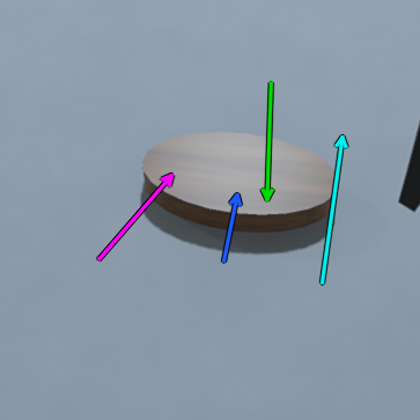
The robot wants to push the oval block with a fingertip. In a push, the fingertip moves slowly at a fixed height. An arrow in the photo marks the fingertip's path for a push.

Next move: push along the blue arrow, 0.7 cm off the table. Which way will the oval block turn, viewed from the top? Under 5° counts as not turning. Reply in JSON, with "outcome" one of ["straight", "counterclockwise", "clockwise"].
{"outcome": "straight"}
